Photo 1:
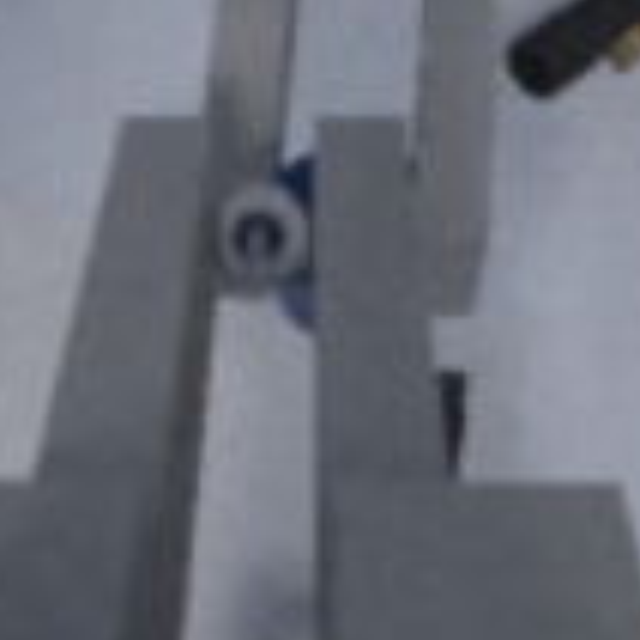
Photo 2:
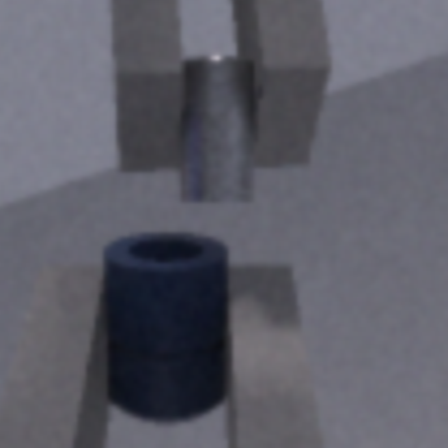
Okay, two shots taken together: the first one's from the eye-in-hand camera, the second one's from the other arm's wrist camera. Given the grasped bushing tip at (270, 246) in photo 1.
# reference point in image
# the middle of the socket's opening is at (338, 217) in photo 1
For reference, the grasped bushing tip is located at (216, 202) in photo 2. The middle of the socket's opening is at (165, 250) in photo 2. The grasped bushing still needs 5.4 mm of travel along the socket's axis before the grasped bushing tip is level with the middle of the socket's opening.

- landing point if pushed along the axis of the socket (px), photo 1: (272, 260)
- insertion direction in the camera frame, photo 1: [0.05, 0.34, 0.94]
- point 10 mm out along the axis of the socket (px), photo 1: (339, 186)
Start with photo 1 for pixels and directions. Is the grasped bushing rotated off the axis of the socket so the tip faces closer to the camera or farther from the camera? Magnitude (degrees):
16 degrees farther
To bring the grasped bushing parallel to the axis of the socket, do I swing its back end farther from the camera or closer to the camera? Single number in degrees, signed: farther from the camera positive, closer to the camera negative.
16
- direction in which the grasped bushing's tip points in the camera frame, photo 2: [0.00, 0.99, 0.11]
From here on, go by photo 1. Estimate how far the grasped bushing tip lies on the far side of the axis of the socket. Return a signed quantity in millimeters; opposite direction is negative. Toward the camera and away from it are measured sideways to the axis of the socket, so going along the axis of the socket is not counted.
-5.0
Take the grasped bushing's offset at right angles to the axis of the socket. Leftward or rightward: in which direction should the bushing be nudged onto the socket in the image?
Rightward
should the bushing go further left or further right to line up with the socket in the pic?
further right
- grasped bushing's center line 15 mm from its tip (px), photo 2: (216, 97)
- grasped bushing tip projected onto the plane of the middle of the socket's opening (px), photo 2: (216, 237)
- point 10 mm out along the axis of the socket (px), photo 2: (165, 181)
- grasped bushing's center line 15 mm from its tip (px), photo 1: (262, 239)
